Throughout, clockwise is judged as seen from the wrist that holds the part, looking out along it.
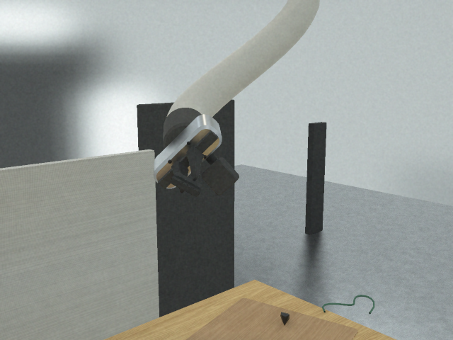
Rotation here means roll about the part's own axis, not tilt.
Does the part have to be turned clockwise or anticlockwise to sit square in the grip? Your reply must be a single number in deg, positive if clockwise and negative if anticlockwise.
-18.2
